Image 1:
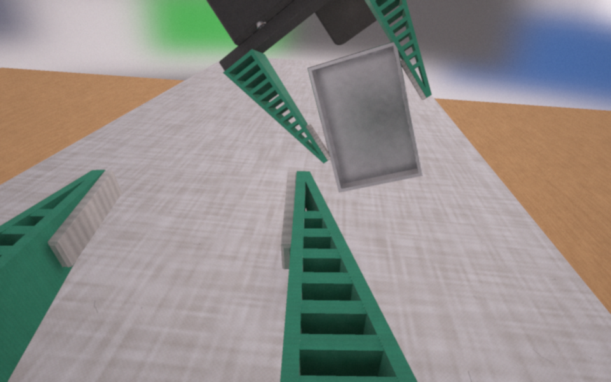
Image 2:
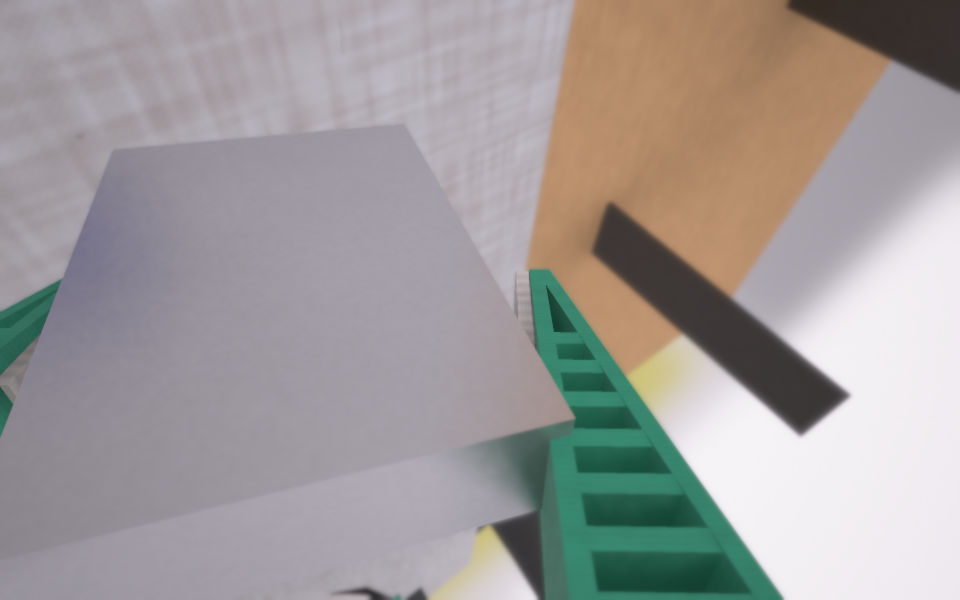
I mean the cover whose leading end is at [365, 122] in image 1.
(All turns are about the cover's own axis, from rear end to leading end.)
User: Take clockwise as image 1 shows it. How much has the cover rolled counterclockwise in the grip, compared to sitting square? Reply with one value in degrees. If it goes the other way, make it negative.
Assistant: -19
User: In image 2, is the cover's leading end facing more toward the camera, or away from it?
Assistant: away
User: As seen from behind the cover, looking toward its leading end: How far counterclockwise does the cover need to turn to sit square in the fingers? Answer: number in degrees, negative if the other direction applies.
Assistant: -19
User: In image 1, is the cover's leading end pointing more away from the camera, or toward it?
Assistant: toward
